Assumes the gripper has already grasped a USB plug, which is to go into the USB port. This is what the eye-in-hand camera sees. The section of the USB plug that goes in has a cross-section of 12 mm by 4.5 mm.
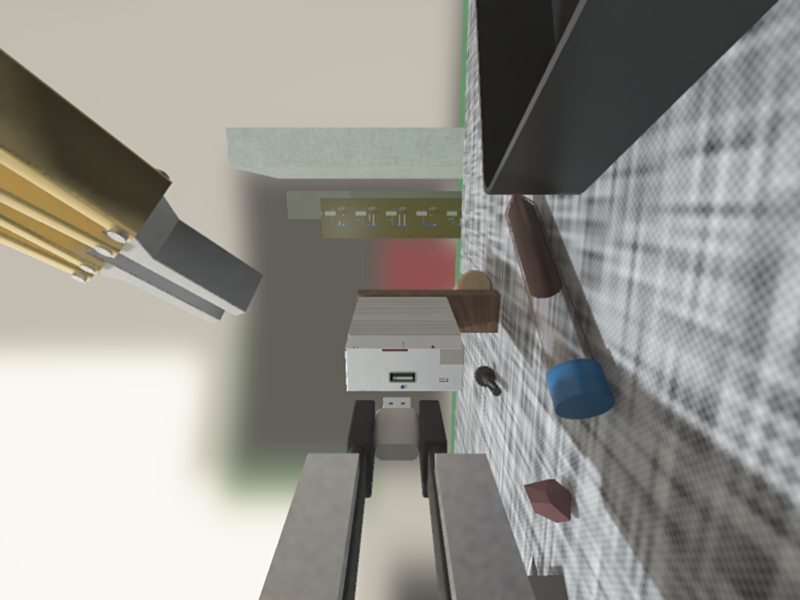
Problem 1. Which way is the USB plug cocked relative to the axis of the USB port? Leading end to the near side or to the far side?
Far side
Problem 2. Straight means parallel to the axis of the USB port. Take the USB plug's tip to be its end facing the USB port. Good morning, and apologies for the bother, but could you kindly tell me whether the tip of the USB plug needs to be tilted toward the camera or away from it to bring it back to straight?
Toward
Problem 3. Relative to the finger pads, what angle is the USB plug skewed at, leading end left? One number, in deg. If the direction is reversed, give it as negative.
0
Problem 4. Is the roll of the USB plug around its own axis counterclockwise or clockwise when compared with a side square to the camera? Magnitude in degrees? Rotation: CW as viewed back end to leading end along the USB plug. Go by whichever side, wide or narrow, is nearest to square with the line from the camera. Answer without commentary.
0°
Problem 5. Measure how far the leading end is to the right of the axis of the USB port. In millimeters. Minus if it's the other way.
-2.9
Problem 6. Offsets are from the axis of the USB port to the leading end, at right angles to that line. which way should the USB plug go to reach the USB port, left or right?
right
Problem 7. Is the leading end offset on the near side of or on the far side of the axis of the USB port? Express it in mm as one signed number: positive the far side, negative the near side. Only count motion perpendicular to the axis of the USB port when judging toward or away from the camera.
3.6
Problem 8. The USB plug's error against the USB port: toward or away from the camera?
Away
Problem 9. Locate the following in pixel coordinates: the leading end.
[396, 401]
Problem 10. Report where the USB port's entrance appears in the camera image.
[402, 377]
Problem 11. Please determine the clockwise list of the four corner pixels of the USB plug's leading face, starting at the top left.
[383, 397], [410, 397], [410, 406], [383, 406]
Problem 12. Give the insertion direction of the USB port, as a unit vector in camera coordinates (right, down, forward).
[0.00, -0.29, 0.96]
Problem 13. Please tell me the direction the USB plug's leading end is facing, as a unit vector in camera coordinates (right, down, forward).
[0.00, -0.24, 0.97]
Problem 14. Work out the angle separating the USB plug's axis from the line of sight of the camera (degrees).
28
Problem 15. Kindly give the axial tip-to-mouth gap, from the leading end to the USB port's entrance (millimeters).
16.4
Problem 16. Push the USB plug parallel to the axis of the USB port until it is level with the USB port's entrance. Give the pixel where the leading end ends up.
[396, 383]
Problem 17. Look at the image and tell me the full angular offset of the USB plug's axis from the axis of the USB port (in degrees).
3
